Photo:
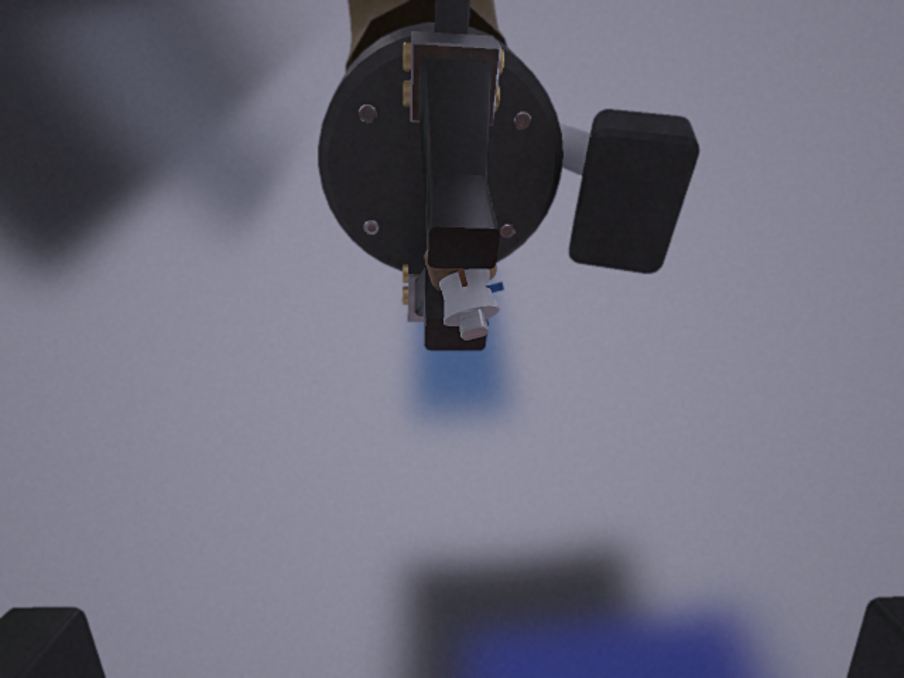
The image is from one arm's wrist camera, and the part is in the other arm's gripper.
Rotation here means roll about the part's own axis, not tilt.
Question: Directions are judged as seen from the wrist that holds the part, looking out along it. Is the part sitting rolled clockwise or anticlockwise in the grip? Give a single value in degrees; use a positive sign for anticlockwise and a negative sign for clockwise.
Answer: -18
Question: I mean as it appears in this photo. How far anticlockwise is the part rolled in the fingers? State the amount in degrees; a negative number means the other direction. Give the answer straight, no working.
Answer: 18
